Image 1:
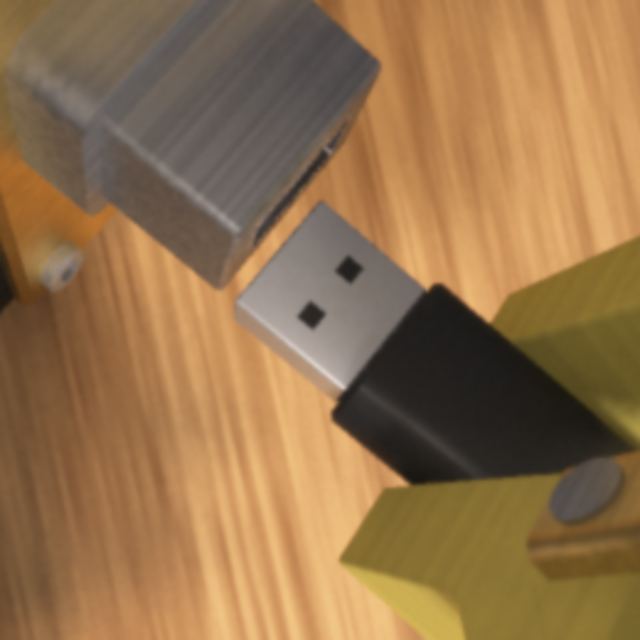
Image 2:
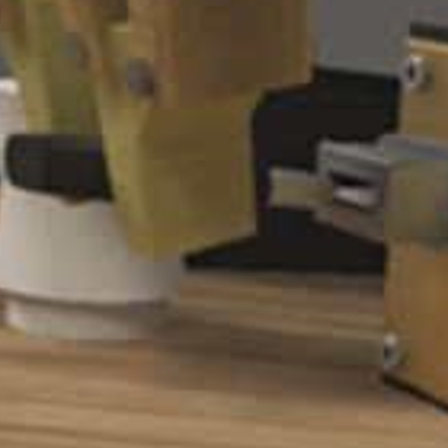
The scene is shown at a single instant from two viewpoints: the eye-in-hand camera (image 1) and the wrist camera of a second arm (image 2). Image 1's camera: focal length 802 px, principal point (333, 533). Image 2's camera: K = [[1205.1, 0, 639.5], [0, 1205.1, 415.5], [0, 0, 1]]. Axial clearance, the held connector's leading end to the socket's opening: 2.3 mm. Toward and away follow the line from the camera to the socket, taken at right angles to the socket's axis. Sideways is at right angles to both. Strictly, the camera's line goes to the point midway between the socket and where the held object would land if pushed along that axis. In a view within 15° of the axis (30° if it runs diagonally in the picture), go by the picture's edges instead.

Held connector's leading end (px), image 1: (275, 259)
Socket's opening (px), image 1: (298, 185)
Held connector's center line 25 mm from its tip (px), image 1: (492, 440)
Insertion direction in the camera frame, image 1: [-0.78, -0.61, -0.17]
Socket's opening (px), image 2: (350, 192)
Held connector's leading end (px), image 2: (315, 190)
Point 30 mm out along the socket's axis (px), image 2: (171, 189)
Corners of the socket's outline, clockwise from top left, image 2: (329, 169), (375, 182), (372, 216), (326, 201)
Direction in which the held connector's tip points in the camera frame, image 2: [0.68, -0.05, 0.73]
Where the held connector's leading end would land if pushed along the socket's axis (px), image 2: (328, 190)
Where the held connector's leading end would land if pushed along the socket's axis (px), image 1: (254, 241)
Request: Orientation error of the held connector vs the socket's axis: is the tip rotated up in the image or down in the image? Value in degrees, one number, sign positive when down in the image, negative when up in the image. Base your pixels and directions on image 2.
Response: +4
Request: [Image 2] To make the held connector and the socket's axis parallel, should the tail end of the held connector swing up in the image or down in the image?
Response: Down
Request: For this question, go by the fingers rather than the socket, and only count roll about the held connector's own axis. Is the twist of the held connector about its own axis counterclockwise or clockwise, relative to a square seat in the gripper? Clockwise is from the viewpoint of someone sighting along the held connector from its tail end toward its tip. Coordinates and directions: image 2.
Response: Counterclockwise
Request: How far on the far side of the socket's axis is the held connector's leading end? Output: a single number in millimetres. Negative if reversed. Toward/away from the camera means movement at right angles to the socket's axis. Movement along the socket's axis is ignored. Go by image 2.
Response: +6.2
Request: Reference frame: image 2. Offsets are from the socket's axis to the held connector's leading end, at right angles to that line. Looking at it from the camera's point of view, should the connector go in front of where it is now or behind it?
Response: front
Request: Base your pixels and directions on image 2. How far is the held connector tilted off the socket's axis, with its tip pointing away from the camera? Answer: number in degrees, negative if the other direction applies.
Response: -1
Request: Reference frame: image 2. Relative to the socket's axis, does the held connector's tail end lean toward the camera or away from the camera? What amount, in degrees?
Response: Away, 1°
